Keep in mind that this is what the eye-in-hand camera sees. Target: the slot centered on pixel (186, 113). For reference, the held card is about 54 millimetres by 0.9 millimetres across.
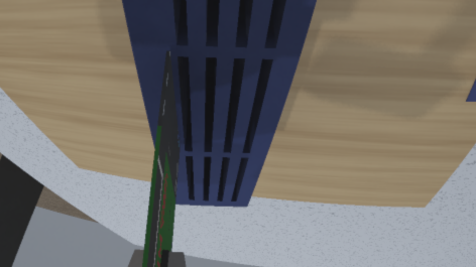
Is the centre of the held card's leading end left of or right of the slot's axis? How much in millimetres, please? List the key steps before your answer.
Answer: Tip at (174, 108), slot at (186, 113)
Gap along the axis ≈ 1.2 mm
Pushed straight in, it lands at (174, 104)
Its miss has a component of 12.1 px left
Scale that way ≈ 3.32 px/mm
Offset = 12.1 / 3.32 = 3.6 mm
Answer: Left, 3.6 mm
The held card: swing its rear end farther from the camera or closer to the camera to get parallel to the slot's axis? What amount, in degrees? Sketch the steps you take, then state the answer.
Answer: If it were straight, the held card would be seen about 59° from end-on
It's seen about 59° from end-on
Its rear end leans 59 - 59 = 0°
Answer: 0°
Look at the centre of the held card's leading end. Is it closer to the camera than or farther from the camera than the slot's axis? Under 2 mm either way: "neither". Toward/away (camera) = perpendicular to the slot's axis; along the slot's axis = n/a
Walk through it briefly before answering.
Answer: Tip at (174, 108), slot at (186, 113)
Gap along the axis ≈ 1.2 mm
Pushed straight in, it lands at (174, 104)
Its miss has a component of 7.6 px closer to the camera
Scale that way ≈ 1.68 px/mm
Offset = 7.6 / 1.68 = 4.5 mm
Answer: Closer
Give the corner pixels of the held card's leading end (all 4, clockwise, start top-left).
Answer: (166, 53), (170, 53), (179, 145), (177, 145)
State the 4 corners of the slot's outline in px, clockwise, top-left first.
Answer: (177, 56), (188, 56), (192, 151), (184, 151)
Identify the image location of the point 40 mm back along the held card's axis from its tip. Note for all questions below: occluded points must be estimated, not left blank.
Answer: (162, 243)
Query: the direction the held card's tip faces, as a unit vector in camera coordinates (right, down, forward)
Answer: [0.06, -0.78, 0.62]
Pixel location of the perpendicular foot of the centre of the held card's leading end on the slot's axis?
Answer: (186, 116)
